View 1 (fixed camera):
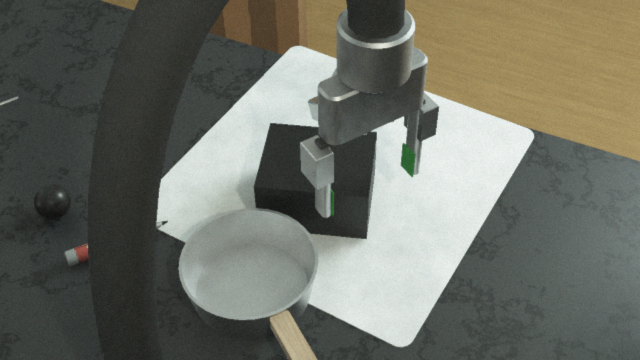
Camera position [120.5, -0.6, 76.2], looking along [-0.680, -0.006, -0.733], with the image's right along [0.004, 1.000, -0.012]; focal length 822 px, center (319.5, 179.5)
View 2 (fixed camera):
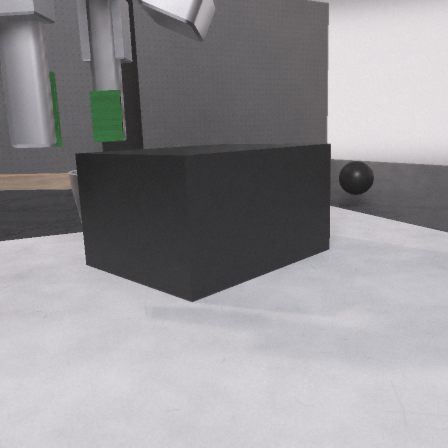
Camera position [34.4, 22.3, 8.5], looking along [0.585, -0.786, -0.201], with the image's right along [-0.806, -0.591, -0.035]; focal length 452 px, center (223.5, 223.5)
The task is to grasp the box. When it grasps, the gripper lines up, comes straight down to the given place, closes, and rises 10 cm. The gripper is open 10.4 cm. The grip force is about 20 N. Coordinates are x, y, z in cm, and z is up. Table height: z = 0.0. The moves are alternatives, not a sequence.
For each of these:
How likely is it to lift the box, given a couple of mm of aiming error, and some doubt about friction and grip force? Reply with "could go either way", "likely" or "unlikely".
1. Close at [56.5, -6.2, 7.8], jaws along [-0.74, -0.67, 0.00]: unlikely
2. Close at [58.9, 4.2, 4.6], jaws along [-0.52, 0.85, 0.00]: unlikely
